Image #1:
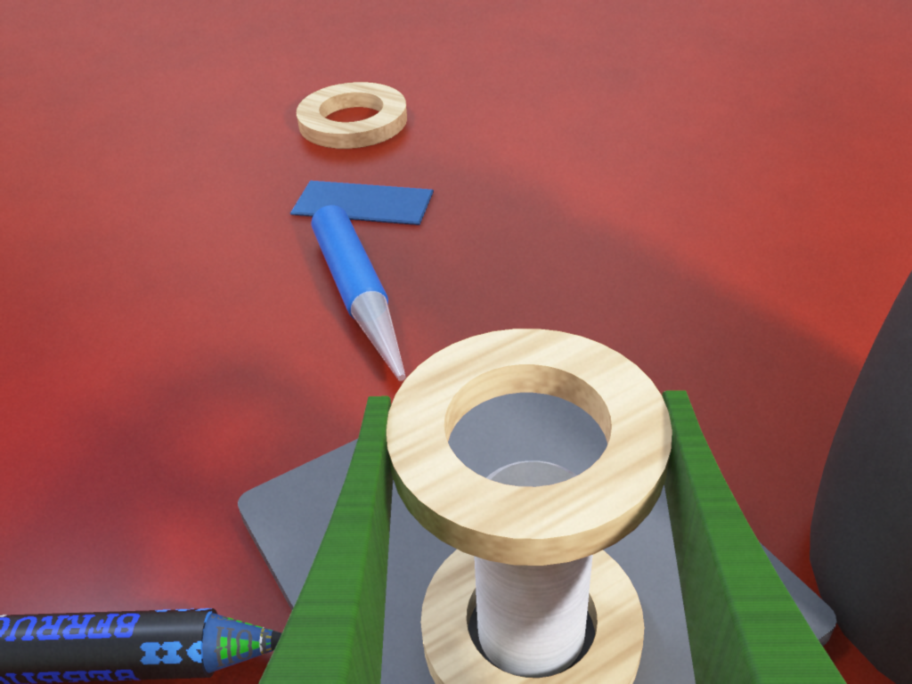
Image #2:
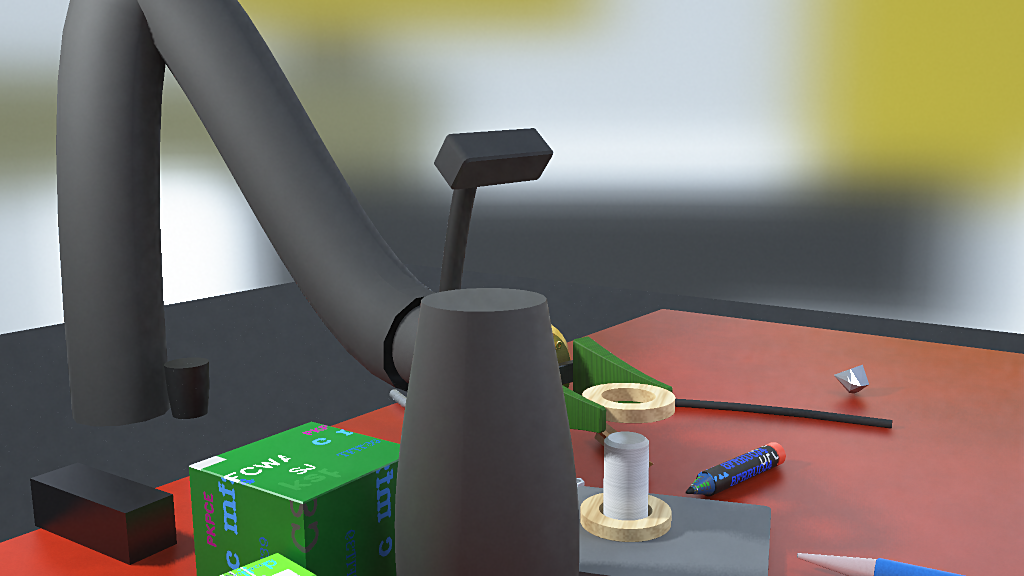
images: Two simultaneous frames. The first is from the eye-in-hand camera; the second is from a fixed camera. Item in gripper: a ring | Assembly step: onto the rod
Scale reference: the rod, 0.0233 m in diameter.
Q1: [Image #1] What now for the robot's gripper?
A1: It's lined up and straight, so slide it straight on.
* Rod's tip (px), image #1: (534, 501)
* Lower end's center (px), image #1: (527, 449)
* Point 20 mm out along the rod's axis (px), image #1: (535, 428)
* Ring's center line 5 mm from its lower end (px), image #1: (527, 430)
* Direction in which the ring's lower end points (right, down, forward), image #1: [0.05, 0.75, 0.66]
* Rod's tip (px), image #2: (626, 437)
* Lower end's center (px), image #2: (628, 408)
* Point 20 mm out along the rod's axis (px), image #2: (627, 400)
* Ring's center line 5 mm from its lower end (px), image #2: (628, 399)
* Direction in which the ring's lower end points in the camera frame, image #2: [0.00, 0.99, 0.17]
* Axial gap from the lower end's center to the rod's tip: 15.1 mm
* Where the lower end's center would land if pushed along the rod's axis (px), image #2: (627, 436)
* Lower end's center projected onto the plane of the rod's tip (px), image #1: (526, 503)

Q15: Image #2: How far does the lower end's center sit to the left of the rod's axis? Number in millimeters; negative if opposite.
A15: -0.6

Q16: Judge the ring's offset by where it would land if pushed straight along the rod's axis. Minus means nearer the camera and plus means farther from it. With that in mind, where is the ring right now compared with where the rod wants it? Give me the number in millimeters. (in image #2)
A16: +1.4 mm

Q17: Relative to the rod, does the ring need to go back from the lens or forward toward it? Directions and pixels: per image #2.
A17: Forward toward the lens, 1.4 mm.
